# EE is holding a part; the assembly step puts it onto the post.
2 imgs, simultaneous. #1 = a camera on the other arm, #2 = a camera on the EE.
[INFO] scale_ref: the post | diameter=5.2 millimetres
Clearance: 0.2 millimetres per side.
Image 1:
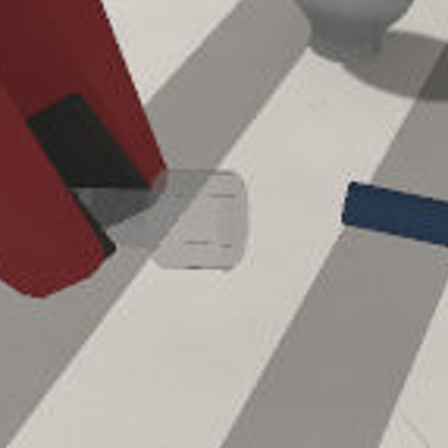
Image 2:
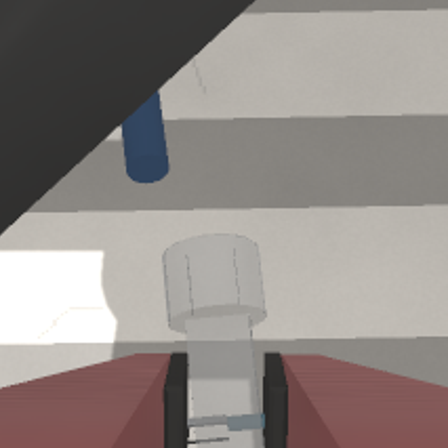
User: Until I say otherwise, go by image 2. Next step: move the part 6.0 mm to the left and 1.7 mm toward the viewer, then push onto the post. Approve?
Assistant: No. Tilt the part's rear end 2° to the right and 14° toward the viewer, pivoting on its leading end. Then make that move, and guide it straight on.
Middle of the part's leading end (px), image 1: [233, 220]
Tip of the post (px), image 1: [346, 202]
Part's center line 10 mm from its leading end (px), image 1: [152, 218]
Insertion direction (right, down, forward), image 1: [0.98, 0.21, -0.08]
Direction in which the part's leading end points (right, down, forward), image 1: [0.97, 0.02, -0.24]
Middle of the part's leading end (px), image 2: [210, 251]
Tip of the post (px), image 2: [147, 169]
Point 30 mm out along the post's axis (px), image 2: [175, 390]
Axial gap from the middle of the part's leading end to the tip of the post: 11.8 mm
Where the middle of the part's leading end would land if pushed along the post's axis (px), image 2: [198, 172]
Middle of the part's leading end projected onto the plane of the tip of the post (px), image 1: [334, 242]
